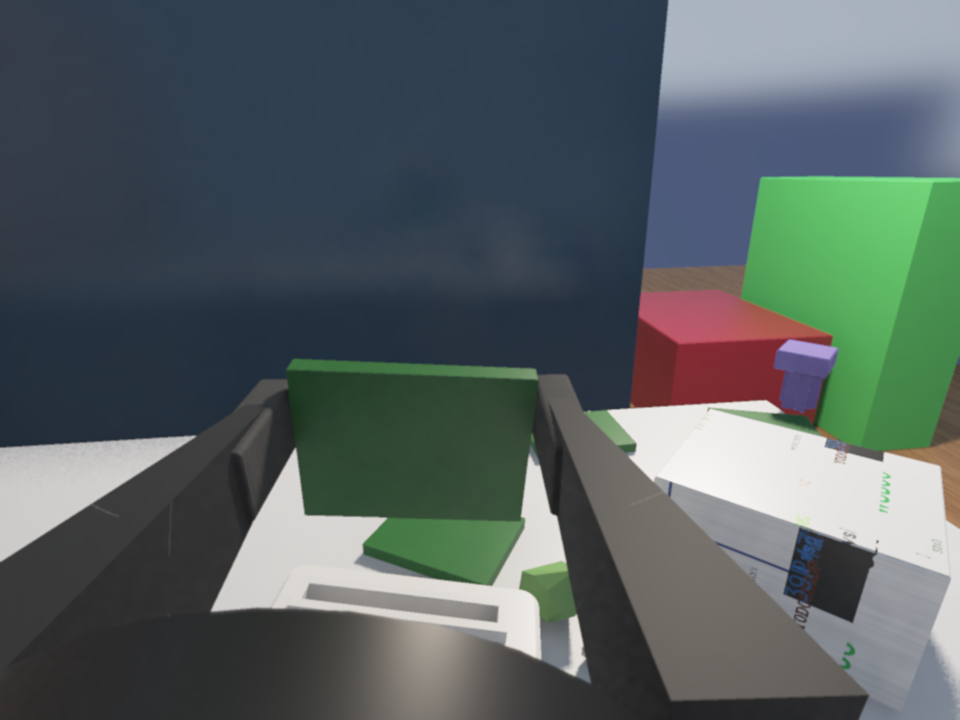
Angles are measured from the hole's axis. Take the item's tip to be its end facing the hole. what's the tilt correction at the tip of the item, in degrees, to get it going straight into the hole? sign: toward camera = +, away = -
+6°
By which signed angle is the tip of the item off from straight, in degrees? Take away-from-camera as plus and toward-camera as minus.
+6°
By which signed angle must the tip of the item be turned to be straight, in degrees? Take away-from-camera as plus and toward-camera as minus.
-6°
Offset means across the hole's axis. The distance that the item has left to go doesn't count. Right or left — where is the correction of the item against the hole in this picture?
Left
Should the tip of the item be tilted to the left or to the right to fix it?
The tip should be tilted to the left.
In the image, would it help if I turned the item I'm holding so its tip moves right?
No
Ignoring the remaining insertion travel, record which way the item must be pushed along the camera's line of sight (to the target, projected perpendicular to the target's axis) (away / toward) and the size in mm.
Away, 1.6 mm
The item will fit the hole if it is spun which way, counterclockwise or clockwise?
clockwise
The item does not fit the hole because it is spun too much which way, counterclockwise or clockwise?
counterclockwise
